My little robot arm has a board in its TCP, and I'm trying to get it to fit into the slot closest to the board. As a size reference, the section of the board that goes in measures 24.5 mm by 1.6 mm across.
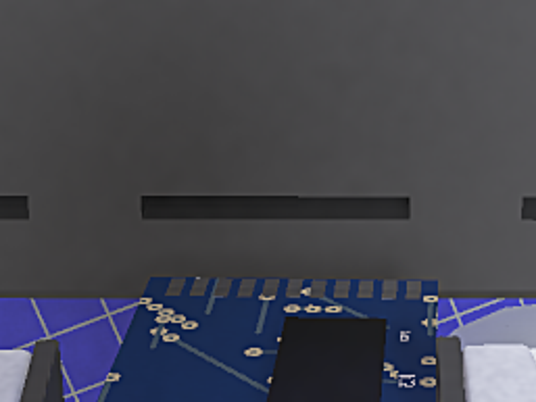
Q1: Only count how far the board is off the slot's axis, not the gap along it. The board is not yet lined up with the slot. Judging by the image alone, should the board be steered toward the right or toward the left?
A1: Toward the left
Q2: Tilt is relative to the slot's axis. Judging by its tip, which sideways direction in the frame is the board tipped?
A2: Right
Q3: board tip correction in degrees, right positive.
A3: -3
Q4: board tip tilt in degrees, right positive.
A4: 3
